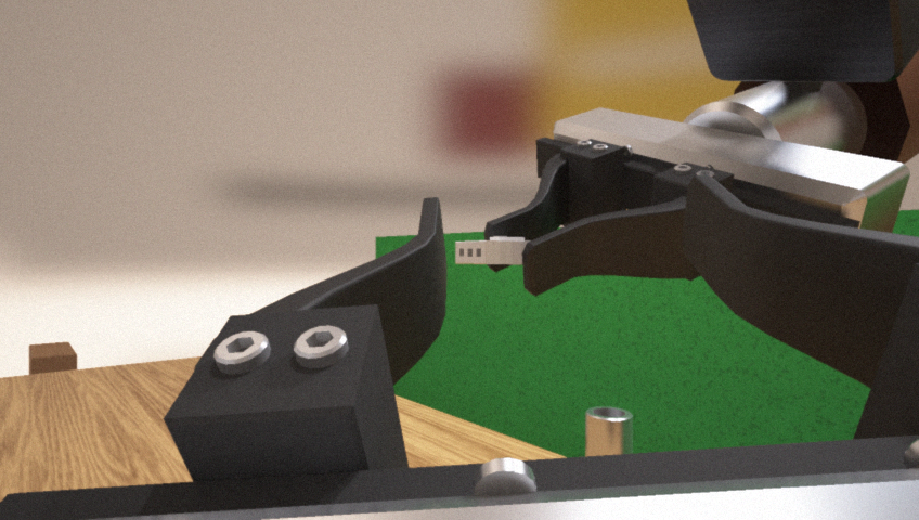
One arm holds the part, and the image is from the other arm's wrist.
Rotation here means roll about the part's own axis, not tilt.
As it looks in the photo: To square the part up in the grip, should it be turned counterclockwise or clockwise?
Clockwise

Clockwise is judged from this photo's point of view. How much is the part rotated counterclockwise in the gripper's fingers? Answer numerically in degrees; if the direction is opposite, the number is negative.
+20
